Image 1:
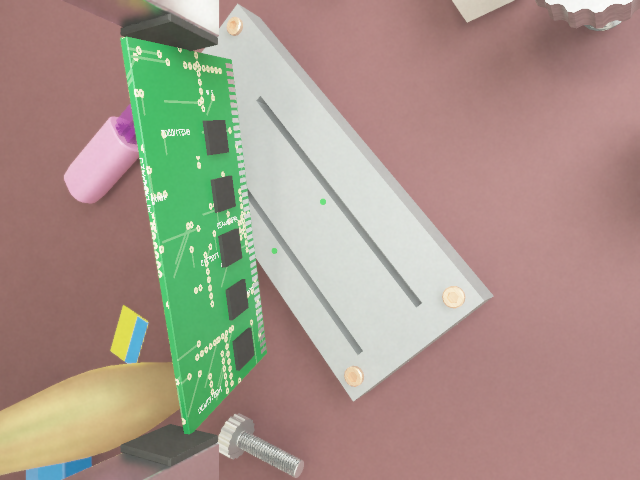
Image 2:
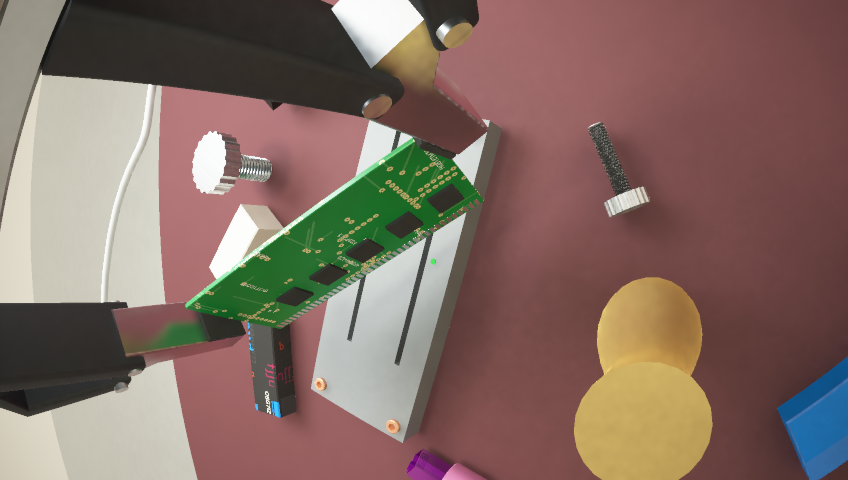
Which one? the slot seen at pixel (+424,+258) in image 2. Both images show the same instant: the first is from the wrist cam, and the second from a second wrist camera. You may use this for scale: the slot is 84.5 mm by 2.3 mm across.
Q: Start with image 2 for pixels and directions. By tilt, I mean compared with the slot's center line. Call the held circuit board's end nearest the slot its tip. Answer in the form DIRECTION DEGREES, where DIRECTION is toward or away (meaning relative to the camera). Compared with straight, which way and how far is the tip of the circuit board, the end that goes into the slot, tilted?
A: away 6
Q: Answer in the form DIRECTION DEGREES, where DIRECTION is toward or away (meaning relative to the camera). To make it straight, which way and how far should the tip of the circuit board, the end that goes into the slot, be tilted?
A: toward 6
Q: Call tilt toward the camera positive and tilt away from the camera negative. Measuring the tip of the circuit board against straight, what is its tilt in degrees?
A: -6°
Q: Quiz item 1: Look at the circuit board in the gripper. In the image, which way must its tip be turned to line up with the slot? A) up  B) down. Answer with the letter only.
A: A
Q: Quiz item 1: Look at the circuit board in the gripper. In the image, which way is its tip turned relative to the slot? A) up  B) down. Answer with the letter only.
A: B
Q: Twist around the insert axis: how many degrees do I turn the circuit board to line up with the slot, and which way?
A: 40°, counterclockwise
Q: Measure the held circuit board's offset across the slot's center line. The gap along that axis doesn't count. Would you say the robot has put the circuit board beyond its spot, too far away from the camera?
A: Yes
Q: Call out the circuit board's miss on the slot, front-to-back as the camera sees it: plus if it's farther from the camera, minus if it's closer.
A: +8.1 mm
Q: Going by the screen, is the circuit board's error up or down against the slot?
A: The error is down on the screen.
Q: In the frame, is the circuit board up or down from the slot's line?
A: It's down from the line in the frame.
